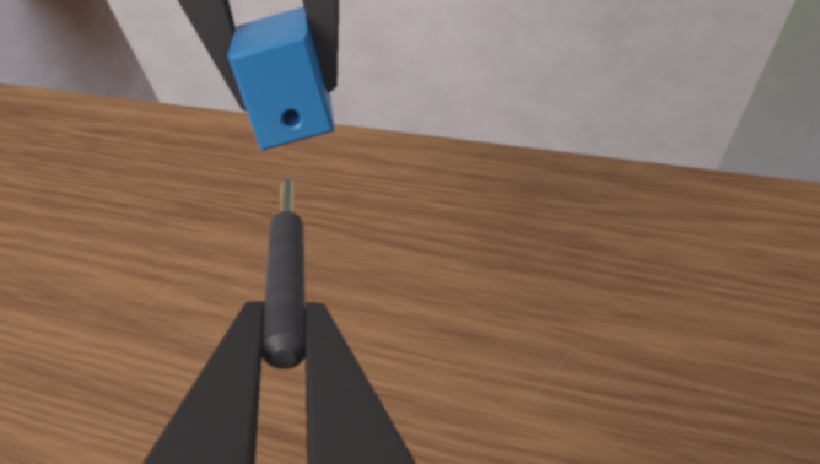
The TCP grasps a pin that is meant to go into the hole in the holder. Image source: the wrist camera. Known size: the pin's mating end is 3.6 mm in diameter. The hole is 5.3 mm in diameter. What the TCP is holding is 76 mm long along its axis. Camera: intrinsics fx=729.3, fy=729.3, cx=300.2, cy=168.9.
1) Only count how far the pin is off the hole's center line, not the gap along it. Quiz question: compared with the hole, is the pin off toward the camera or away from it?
Away from it
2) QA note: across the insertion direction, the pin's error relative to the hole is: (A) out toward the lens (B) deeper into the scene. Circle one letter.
B
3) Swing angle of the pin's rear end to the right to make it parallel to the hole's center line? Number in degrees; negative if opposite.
0
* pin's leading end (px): (287, 177)
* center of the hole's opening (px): (291, 119)
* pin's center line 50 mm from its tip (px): (285, 278)
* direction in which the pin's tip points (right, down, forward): [-0.01, -0.42, 0.91]
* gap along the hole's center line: 21.4 mm
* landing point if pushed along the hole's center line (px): (288, 146)
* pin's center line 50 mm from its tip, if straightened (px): (285, 278)
